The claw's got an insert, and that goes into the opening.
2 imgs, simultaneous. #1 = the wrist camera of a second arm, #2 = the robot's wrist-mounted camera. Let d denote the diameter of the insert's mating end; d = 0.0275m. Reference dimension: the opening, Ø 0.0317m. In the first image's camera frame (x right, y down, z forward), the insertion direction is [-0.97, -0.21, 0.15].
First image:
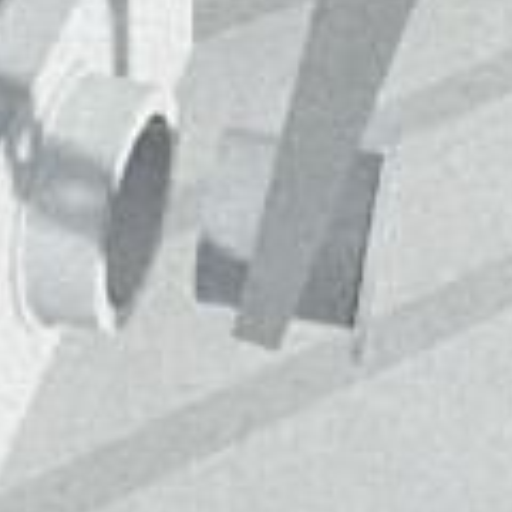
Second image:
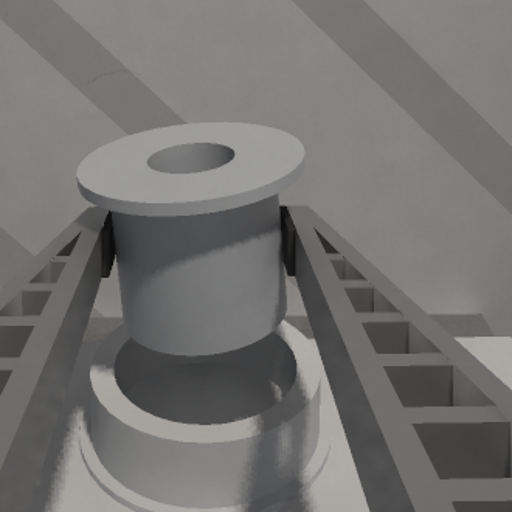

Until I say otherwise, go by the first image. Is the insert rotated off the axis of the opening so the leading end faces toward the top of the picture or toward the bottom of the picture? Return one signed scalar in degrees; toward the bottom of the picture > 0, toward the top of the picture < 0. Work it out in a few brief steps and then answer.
Leading end at [213, 214]
20 mm back along its center line: [341, 236]
If it were straight, that would be at [339, 242]
The difference has a component of 6.1 px toward the top of the picture
At about 6.56 px/mm, that's 6.1 / 6.56 = 0.9 mm
Its tail end leans asin(0.9 / 20) = 3° that way, so its leading end points toward the bottom of the picture
Answer: 3

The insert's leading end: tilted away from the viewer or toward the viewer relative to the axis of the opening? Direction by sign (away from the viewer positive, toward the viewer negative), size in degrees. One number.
-5

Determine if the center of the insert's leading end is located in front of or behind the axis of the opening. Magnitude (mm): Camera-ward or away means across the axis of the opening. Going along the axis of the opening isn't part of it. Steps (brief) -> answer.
The first image: leading end at [213, 214], opening at [139, 211]
The second image: leading end at [205, 308], opening at [205, 363]
Let g be the gap along the axis, d the offset away from the first image's camera, and s the offset downward in the first image
s ≈ -2.0 mm
In the first image it looks 11.1 mm out along the axis: 0.97 g + 0.25 d = 11.1
In the second image it looks 0.0 mm across the axis (right is positive): -0.64 d + 0.77 s = 0.0
Solving: g = 12.1 mm, d = -2.4 mm
Answer: 2.4 mm in front
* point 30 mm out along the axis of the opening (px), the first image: [325, 252]
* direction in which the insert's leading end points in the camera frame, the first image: [-0.98, -0.17, 0.06]
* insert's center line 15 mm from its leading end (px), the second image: [197, 224]
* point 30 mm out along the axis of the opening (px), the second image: [205, 200]
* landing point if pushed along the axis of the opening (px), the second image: [205, 374]
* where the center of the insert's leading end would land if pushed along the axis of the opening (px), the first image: [138, 197]
